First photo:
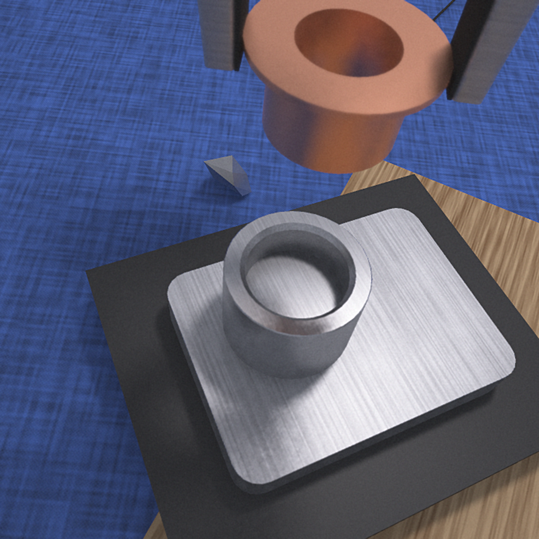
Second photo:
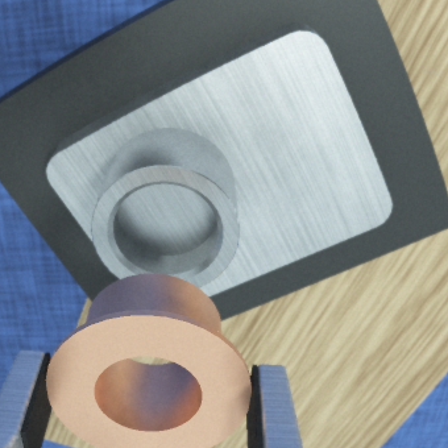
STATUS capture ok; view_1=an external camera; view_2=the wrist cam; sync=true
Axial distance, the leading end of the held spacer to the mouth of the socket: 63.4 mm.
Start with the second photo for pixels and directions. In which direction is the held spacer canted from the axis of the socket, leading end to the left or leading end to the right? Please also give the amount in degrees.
Left, 1°
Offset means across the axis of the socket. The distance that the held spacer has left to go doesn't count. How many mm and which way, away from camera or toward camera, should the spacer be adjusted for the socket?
7 mm away from the camera.
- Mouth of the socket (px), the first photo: (298, 268)
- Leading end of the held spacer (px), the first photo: (329, 123)
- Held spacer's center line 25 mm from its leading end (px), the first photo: (348, 43)
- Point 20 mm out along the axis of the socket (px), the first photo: (305, 236)
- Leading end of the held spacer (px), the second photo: (153, 329)
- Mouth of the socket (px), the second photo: (165, 234)
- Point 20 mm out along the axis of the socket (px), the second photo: (162, 263)
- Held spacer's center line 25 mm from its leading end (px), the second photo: (148, 394)
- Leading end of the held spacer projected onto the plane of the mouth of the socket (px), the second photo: (165, 218)
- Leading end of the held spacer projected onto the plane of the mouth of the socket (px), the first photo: (300, 254)
